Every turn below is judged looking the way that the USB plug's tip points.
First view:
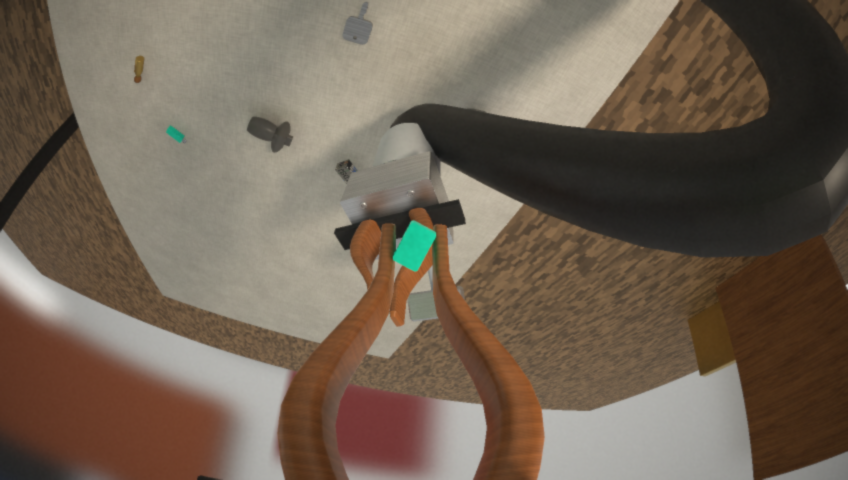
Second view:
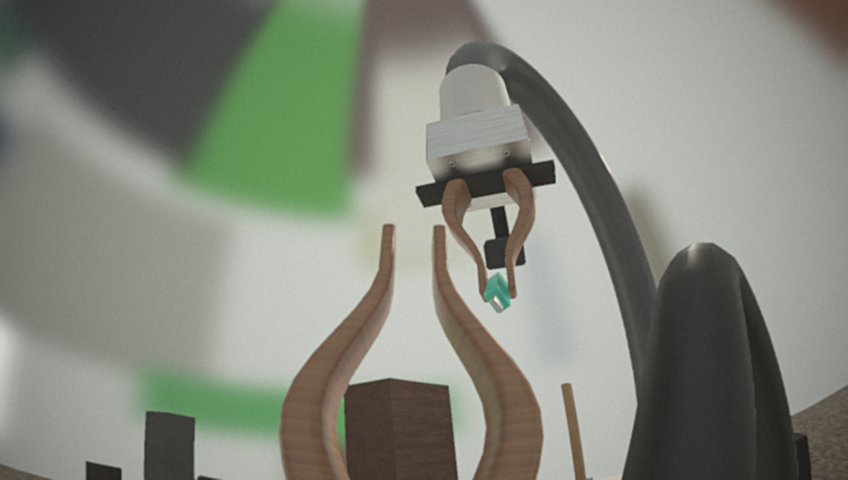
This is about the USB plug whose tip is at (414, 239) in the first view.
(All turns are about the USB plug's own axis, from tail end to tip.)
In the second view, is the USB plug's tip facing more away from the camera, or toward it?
Toward

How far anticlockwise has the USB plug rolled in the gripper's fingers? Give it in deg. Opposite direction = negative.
-26.8
